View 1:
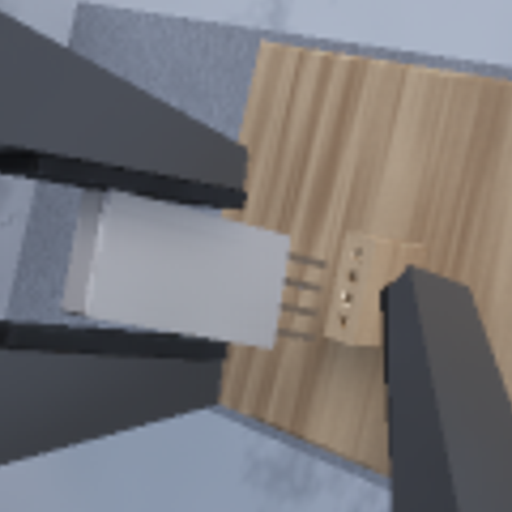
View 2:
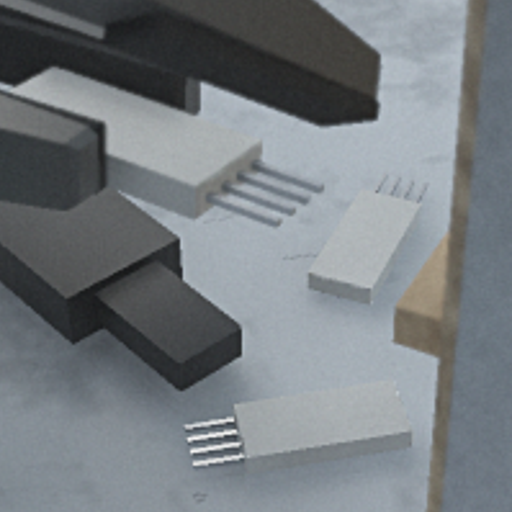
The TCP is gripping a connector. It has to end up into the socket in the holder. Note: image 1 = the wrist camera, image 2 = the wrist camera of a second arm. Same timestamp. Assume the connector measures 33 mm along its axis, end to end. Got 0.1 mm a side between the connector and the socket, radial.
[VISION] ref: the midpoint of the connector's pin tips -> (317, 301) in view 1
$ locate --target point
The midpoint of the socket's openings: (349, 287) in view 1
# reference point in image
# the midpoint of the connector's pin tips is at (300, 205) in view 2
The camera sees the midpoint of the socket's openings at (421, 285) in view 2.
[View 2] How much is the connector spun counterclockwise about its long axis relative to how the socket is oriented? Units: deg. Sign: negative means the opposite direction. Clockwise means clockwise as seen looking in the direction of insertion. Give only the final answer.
+9
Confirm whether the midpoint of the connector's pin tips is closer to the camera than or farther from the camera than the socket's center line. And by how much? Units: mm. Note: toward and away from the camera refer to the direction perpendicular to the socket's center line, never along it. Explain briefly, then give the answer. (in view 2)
View 2: leading end at (300, 205), socket at (421, 285)
View 1: leading end at (317, 301), socket at (349, 287)
Let g be the gap along the axis, d the offset away from view 2's camera, and s the offset downward in view 2
s ≈ -3.6 mm
In view 2 it looks 12.6 mm out along the axis: 0.96 g - 0.27 d = 12.6
In view 1 it looks 1.8 mm across the axis (down is positive): -0.84 d + 0.55 s = 1.8
Solving: g = 11.9 mm, d = -4.5 mm
Final answer: closer, 4.5 mm
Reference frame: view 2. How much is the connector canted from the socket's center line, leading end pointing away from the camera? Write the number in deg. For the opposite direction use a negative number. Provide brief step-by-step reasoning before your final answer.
Leading end at (300, 205)
20 mm back along its center line: (120, 139)
If it were straight, that would be at (112, 147)
The difference has a component of 4.9 px farther from the camera
At about 5.07 px/mm, that's 4.9 / 5.07 = 1.0 mm
Its tail end leans asin(1.0 / 20) = 3° that way, so its leading end points closer to the camera
Final answer: -3
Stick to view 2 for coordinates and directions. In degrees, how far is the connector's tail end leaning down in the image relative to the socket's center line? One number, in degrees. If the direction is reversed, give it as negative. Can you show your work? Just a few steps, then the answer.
Leading end at (300, 205)
20 mm back along its center line: (120, 139)
If it were straight, that would be at (112, 147)
The difference has a component of 9.9 px up in the image
At about 10.56 px/mm, that's 9.9 / 10.56 = 0.9 mm
Its tail end leans asin(0.9 / 20) = 3° that way, so its leading end points down in the image
Final answer: -3
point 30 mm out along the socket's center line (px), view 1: (155, 263)
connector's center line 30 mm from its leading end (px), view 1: (104, 255)
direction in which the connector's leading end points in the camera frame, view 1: [0.68, 0.22, 0.70]
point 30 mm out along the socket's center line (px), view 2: (138, 194)
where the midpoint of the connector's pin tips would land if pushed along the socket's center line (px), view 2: (420, 242)
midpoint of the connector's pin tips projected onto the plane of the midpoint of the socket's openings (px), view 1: (386, 308)
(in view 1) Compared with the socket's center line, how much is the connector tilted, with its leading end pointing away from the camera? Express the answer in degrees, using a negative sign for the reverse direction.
+1
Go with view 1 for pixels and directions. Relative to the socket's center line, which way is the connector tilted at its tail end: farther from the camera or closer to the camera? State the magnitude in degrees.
closer, 1°
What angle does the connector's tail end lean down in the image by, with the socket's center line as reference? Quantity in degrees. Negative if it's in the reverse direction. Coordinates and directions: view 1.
-4
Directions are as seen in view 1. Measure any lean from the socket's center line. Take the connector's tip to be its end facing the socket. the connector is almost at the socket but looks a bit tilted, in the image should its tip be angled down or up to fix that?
its tip should be angled up.
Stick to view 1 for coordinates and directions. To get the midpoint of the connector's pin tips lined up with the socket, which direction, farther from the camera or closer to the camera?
farther
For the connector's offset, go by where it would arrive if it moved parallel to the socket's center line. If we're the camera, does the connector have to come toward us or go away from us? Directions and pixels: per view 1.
away from us
